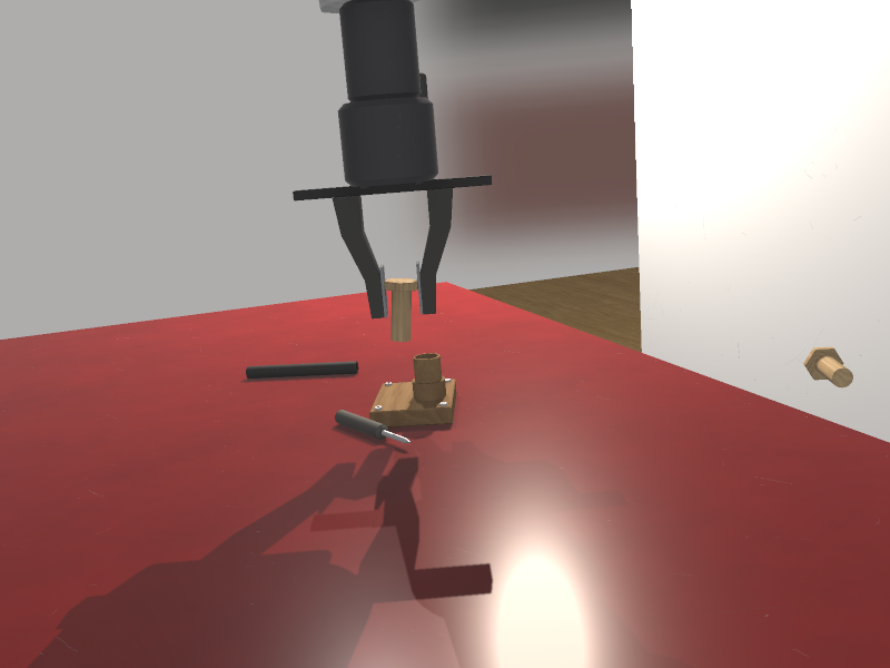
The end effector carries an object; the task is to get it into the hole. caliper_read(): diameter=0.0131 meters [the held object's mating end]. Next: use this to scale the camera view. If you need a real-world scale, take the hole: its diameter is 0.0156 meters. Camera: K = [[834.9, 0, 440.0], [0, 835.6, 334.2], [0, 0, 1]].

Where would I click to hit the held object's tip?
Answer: [401, 339]
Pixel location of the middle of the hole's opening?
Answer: [426, 356]
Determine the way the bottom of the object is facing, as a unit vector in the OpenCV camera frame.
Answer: [-0.02, 0.98, 0.21]
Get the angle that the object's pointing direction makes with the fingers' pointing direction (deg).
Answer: 6°
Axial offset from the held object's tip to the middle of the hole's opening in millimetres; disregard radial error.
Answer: 14.8 mm
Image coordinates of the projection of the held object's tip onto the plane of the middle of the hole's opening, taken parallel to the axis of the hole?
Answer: [403, 361]
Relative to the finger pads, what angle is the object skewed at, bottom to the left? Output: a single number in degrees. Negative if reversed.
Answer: 6
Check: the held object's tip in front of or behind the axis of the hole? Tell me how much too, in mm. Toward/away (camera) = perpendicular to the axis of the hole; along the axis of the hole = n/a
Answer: Hard to tell from this view: somewhere between 11.0 mm in front and 3.0 mm behind. I'd look again from closer, or from another side.
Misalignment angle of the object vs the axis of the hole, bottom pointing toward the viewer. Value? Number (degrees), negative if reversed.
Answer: 0
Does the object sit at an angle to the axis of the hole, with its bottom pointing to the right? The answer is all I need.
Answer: No
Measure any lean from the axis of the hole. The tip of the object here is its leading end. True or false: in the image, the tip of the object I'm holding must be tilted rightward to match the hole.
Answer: True
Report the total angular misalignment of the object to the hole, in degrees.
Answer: 6°
